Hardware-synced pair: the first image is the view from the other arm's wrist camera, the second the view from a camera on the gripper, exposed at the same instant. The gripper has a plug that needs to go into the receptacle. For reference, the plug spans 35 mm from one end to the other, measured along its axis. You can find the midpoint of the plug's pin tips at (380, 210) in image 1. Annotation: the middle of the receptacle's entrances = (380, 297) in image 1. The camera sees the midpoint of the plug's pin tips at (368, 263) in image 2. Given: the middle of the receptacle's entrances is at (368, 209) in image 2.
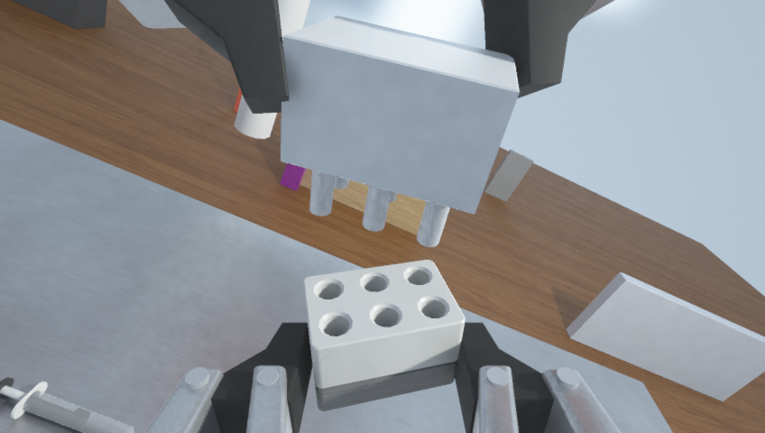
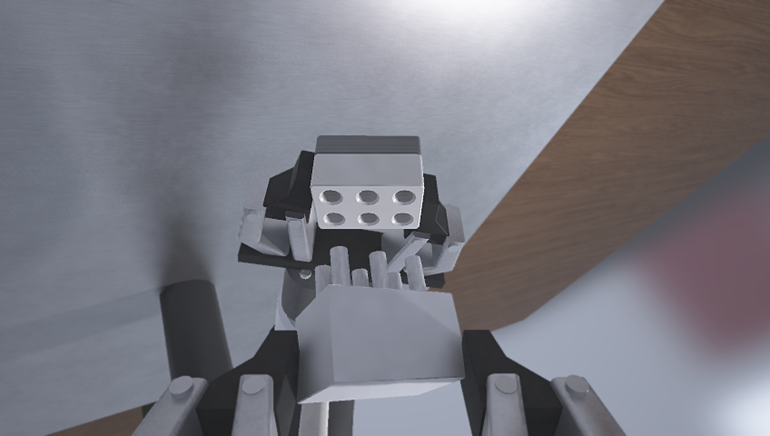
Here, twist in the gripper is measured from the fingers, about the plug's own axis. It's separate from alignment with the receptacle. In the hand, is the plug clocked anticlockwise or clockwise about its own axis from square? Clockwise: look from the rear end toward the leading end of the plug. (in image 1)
Clockwise

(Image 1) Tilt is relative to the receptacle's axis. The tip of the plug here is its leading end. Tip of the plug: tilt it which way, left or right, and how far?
8° to the right

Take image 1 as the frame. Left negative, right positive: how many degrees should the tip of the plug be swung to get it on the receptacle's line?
8°

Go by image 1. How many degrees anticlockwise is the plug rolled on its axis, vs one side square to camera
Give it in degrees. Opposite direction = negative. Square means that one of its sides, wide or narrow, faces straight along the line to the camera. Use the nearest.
-8

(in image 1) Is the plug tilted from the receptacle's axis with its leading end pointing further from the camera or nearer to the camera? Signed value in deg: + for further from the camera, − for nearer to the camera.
3

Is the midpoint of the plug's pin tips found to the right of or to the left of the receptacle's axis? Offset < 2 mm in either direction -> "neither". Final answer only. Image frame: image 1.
neither

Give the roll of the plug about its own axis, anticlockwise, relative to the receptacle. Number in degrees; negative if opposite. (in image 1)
-28

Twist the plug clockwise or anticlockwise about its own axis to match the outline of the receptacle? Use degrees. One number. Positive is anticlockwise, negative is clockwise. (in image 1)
28

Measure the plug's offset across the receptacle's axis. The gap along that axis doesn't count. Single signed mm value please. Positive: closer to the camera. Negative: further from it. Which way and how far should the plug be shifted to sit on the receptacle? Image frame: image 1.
3.6

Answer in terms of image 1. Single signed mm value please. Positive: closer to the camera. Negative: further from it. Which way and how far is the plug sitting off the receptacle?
-3.6
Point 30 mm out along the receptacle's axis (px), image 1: (382, 192)
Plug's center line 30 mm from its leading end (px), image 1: (406, 77)
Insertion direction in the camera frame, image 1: [-0.02, 0.85, 0.53]
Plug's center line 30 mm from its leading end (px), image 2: (380, 368)
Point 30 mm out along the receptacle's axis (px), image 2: (366, 289)
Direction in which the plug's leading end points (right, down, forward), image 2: [-0.13, -0.85, 0.51]
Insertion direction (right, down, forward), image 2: [-0.01, -0.80, 0.59]
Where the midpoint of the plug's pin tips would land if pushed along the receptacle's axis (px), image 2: (369, 202)
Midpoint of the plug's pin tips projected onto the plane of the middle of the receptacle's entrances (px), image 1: (378, 287)

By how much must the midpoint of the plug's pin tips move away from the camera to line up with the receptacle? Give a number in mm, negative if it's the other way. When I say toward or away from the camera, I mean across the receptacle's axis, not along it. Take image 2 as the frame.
3.6

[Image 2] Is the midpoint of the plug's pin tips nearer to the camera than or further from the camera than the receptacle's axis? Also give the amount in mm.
Nearer, 3.6 mm
